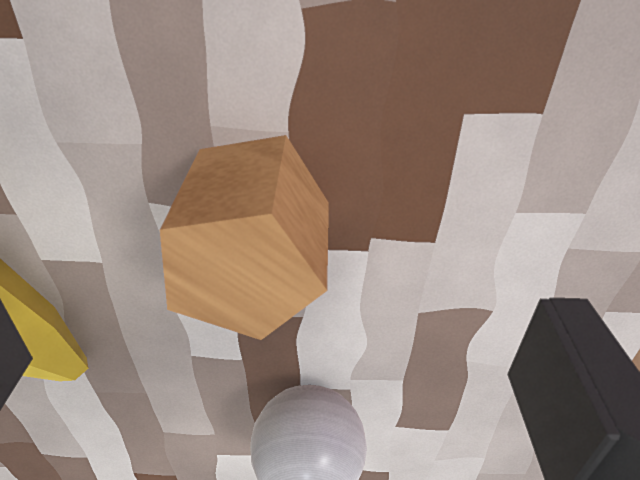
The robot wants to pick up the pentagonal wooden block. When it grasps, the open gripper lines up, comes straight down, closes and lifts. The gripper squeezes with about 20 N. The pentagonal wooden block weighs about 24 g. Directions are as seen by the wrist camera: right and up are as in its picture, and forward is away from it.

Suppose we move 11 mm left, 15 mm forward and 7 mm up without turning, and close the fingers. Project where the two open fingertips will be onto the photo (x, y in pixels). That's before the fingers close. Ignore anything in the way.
(9, 279) and (446, 293)

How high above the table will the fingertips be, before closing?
40 mm

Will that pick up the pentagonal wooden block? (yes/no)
no

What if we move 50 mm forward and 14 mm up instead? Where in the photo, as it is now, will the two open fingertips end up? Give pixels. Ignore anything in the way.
(122, 248) and (450, 258)

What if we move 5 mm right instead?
(39, 321) and (545, 337)
